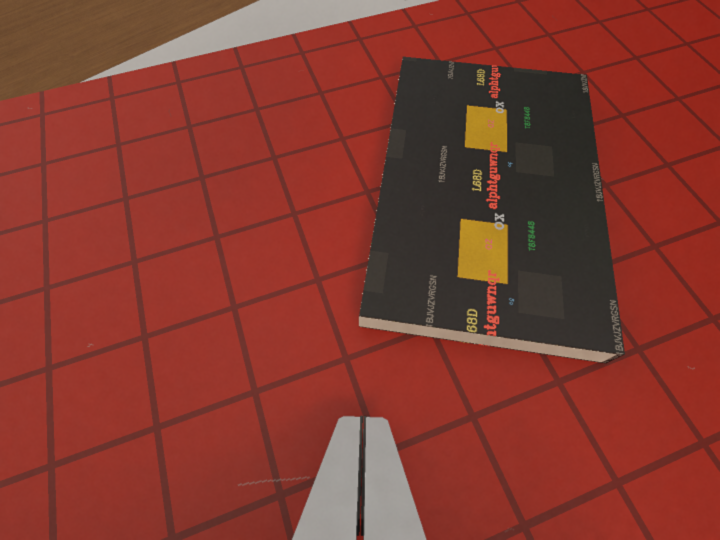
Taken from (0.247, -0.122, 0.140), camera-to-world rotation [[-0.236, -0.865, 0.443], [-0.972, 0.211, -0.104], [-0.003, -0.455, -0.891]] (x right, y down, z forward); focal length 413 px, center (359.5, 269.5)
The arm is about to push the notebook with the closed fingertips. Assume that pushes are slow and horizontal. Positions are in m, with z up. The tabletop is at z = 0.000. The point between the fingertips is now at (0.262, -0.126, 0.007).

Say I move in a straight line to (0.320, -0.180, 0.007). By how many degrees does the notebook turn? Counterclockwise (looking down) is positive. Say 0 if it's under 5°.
0

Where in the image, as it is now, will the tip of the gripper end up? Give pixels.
(463, 230)

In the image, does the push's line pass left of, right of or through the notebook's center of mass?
Through it
